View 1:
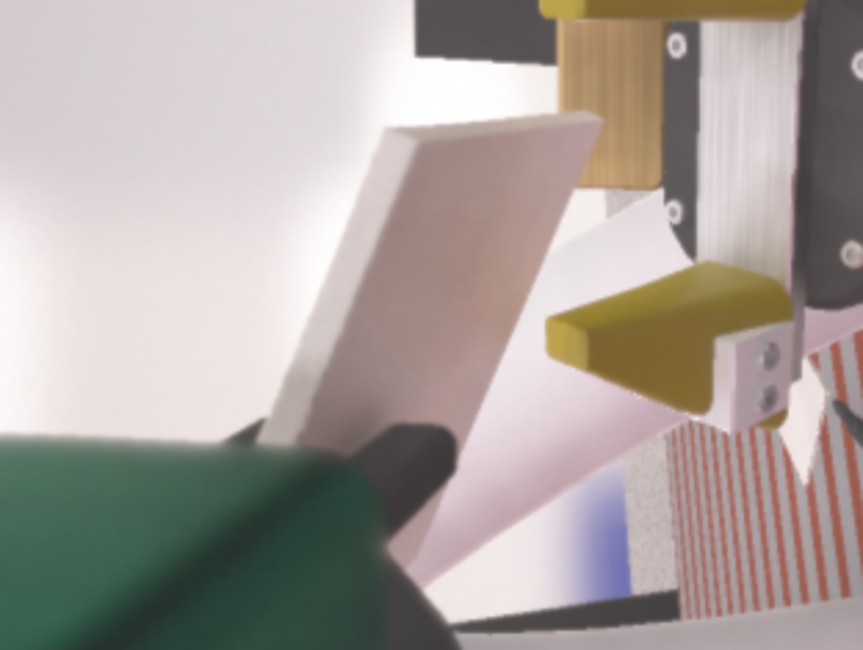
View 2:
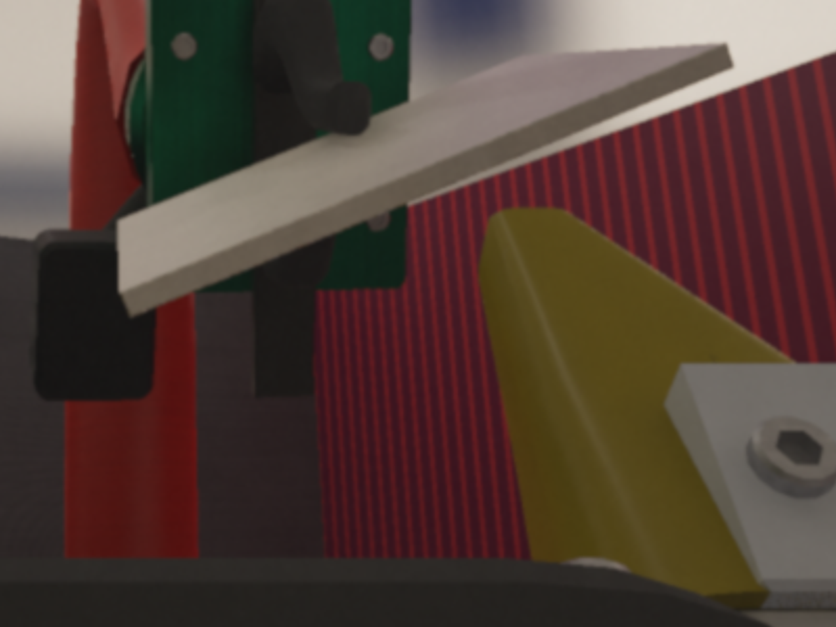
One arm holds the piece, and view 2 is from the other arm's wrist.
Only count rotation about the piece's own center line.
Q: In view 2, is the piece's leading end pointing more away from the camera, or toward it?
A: toward
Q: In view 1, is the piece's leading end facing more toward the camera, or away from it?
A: away
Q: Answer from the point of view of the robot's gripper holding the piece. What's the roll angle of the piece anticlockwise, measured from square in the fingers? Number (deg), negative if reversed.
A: -22
